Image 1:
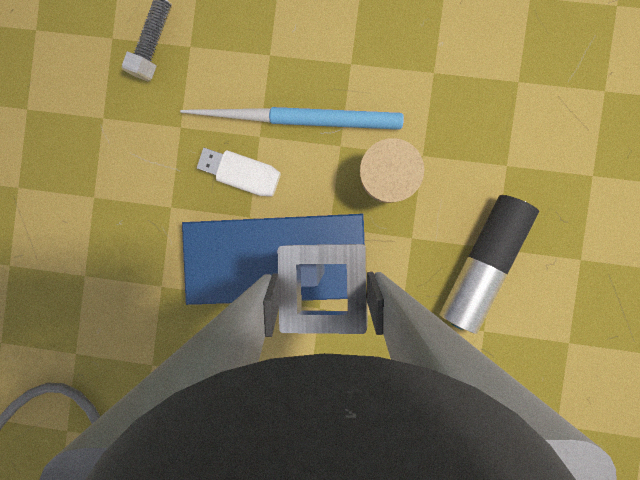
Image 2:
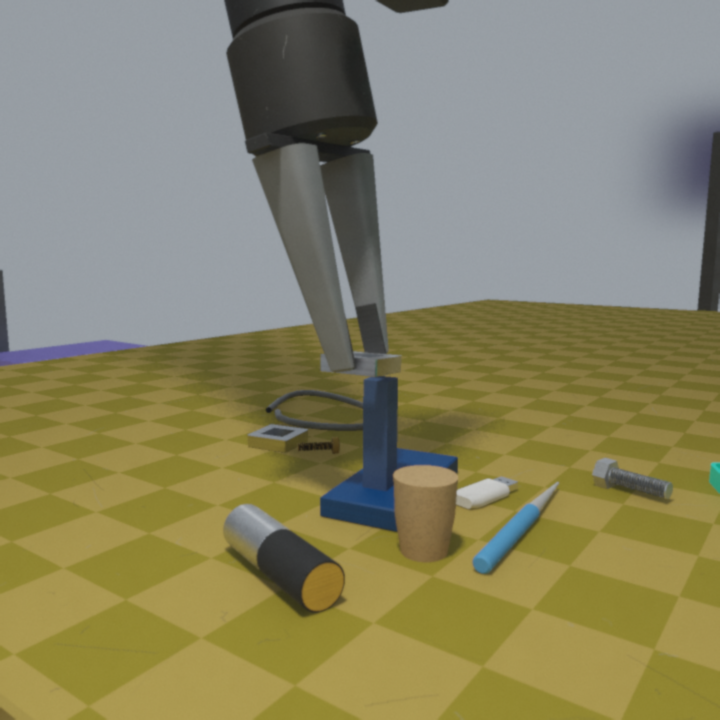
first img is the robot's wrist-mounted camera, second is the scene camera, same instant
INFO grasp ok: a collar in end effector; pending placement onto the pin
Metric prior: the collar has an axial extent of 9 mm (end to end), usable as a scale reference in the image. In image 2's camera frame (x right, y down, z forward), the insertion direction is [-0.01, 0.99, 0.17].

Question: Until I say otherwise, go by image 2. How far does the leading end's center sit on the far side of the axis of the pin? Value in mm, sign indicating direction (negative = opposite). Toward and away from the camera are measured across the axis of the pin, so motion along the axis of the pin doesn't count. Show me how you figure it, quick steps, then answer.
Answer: Leading end at (361, 371), pin at (380, 378)
Gap along the axis ≈ 4.7 mm
Pushed straight on, it lands at (361, 380)
Its miss has a component of 2.4 px to the near side
Scale that way ≈ 0.37 px/mm
Offset = 2.4 / 0.37 = 6.5 mm
So: -6.5
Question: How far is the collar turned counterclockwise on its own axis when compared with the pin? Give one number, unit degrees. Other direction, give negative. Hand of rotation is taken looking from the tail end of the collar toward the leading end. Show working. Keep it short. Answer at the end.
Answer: Across its leading end, its midline runs from (334, 369) to (389, 374)
Matched to the pin, that would run from (333, 369) to (389, 374)
So it's rolled about 1° clockwise
So: -1
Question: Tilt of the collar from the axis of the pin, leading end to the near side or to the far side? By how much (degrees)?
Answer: 4° to the near side
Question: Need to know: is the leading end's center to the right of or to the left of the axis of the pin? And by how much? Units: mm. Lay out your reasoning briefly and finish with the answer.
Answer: Leading end at (361, 371), pin at (380, 378)
Gap along the axis ≈ 4.7 mm
Pushed straight on, it lands at (361, 380)
Its miss has a component of 19.8 px left
Scale that way ≈ 1.9 px/mm
Offset = 19.8 / 1.9 = 10.4 mm
So: 10.4 mm left
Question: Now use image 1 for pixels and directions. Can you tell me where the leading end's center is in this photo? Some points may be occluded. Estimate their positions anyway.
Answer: (324, 286)
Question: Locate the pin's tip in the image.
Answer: (298, 269)
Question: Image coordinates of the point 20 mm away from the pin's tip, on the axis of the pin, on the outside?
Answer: (292, 273)
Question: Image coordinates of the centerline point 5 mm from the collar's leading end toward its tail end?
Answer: (323, 288)
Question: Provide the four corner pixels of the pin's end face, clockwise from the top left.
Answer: (280, 252), (315, 250), (317, 286), (281, 287)
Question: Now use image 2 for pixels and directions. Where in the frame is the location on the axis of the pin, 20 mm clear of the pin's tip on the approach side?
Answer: (381, 341)
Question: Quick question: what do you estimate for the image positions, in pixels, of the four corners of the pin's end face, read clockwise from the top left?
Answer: (363, 379), (374, 375), (398, 377), (387, 382)
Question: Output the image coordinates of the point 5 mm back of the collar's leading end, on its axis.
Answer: (361, 362)
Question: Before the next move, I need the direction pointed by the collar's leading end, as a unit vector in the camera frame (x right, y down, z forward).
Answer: [-0.04, 0.99, 0.09]
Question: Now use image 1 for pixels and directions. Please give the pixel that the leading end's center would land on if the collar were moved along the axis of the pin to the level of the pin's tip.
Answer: (325, 285)
